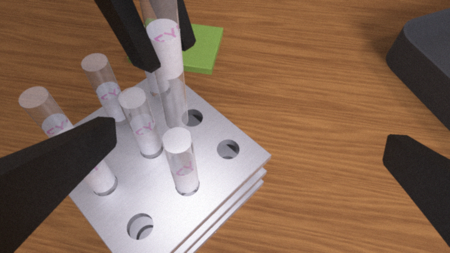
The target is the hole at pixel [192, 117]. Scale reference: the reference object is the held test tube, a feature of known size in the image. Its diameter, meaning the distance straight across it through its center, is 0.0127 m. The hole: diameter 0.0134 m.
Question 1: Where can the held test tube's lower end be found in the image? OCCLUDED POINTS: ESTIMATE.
(177, 120)

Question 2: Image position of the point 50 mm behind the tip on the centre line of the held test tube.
(167, 57)

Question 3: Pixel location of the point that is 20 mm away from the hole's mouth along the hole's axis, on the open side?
(189, 97)

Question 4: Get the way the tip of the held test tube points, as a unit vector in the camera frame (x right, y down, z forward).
[-0.05, 0.52, 0.85]

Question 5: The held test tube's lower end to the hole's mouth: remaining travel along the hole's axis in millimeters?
15 mm

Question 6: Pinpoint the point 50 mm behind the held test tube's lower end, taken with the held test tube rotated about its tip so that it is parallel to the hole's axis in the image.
(163, 54)

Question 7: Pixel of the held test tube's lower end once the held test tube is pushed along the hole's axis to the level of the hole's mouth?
(180, 135)

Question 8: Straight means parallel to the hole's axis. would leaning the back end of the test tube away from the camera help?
yes

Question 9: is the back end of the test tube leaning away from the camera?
no

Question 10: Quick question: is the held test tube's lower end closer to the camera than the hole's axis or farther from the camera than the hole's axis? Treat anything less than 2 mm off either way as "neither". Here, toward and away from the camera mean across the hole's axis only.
Closer

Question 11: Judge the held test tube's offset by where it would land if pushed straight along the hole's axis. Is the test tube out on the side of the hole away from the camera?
No

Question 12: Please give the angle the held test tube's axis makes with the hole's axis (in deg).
3.0°
